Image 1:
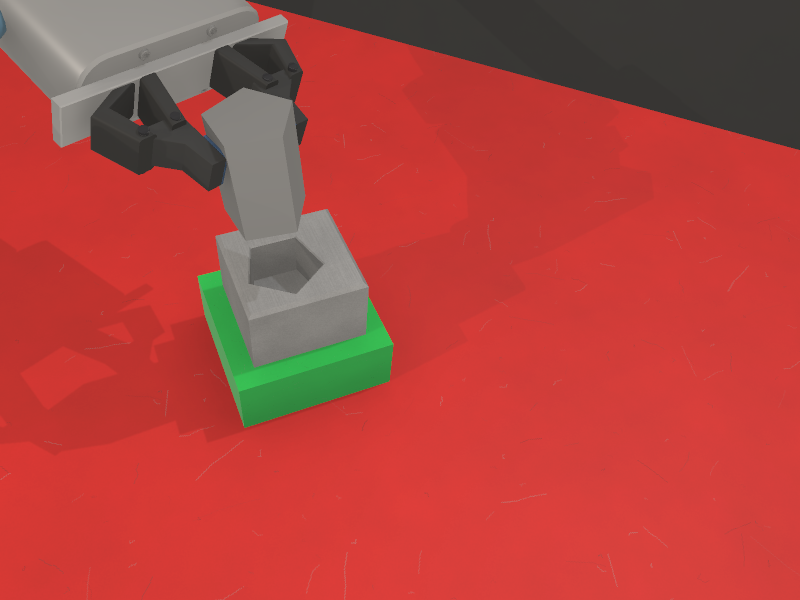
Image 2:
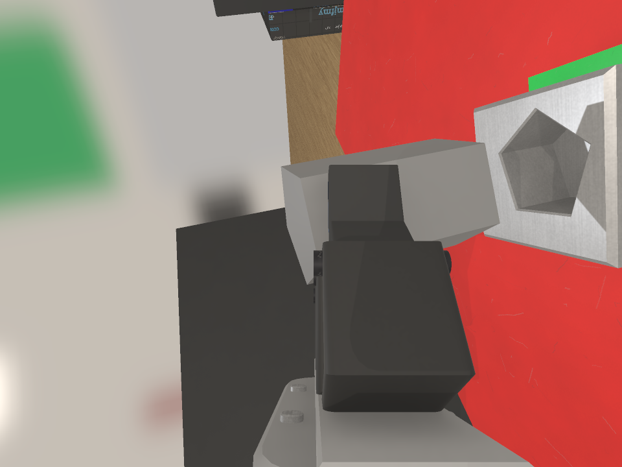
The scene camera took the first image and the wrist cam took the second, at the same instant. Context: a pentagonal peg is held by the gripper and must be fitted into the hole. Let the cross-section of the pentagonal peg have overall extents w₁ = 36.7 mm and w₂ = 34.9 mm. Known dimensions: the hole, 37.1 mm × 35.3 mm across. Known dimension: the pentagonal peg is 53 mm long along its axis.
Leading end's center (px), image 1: [267, 211]
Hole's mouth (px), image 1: [282, 264]
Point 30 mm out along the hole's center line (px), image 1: [280, 219]
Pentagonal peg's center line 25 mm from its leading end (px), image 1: [259, 170]
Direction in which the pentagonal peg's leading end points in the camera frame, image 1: [0.01, 0.62, 0.78]
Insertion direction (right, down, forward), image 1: [-0.07, 0.64, 0.76]
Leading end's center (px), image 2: [456, 190]
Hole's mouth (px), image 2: [538, 167]
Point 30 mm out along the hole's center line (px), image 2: [461, 182]
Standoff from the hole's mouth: 35.5 mm
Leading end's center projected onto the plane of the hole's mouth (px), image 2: [551, 170]
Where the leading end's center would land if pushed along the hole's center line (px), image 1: [271, 265]
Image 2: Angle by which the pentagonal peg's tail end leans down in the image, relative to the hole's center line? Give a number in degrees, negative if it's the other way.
1
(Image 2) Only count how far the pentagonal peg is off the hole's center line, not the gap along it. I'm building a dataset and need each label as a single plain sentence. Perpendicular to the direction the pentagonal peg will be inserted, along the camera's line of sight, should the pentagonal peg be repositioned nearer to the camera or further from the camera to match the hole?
It should be repositioned further from the camera.
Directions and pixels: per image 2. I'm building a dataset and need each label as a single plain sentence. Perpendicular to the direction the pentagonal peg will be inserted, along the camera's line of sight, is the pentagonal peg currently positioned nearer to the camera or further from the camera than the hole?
It is positioned nearer to the camera.
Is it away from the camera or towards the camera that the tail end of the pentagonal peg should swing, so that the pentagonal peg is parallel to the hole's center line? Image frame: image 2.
Away
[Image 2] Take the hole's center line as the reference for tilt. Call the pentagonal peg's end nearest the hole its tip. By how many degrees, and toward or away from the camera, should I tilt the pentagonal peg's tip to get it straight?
5 degrees, toward the camera.
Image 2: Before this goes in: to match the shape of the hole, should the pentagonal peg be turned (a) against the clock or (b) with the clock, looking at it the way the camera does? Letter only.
b
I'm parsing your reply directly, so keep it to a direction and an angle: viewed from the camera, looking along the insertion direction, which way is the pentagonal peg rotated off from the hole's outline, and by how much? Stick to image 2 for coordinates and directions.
counterclockwise 26°
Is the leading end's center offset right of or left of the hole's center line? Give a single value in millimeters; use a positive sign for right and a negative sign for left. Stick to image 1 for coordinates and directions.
-5.6
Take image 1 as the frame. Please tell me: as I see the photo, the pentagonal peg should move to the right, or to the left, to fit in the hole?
To the right
